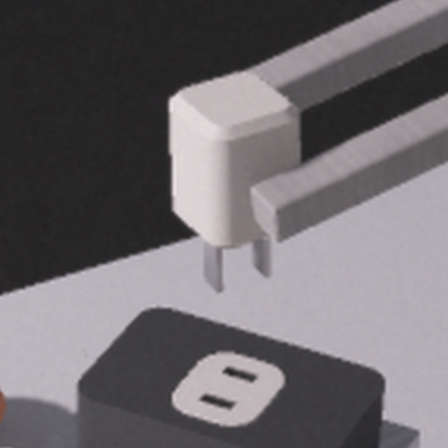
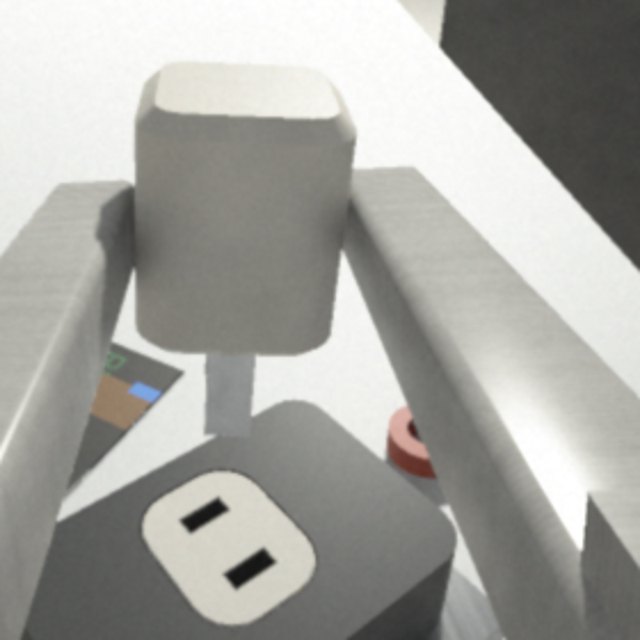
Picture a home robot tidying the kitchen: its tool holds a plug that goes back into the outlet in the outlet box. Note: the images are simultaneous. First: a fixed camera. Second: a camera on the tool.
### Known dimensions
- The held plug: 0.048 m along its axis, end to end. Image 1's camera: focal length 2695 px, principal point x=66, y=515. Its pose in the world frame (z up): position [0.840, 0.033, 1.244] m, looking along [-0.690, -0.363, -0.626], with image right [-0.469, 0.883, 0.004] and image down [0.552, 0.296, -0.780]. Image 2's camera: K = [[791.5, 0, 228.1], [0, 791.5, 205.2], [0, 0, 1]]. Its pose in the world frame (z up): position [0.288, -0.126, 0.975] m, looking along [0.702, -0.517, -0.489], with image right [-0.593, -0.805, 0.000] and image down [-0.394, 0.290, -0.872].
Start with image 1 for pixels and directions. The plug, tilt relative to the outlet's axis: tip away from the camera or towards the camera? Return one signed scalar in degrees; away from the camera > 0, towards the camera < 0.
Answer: -1

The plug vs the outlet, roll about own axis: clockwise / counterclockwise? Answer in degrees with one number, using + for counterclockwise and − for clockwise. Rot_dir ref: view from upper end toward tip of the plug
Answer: -35

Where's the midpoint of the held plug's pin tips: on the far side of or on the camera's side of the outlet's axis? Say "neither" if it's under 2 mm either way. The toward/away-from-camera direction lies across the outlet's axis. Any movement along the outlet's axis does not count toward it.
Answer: neither

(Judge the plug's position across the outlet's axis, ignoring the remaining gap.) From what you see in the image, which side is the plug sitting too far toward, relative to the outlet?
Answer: The right

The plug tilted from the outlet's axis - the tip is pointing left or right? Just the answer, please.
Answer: Right

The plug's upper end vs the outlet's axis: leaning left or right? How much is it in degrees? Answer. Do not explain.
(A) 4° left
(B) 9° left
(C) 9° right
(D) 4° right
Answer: A

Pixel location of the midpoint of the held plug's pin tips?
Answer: x=237, y=279

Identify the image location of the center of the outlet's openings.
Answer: x=229, y=387

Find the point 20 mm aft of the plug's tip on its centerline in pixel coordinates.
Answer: x=236, y=206

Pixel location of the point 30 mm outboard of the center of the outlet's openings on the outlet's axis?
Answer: x=234, y=284

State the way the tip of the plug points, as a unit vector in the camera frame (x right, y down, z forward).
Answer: [0.06, 0.79, 0.60]

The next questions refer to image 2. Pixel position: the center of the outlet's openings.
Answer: x=226, y=540

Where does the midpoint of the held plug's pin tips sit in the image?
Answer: x=226, y=403

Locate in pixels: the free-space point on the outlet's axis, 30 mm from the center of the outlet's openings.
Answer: x=226, y=404

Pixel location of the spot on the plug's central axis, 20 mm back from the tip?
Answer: x=233, y=286

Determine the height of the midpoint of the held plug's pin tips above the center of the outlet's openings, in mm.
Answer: 31.0

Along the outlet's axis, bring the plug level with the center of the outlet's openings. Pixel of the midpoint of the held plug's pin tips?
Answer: x=226, y=545

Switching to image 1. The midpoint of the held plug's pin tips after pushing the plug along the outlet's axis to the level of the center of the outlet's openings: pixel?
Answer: x=232, y=387
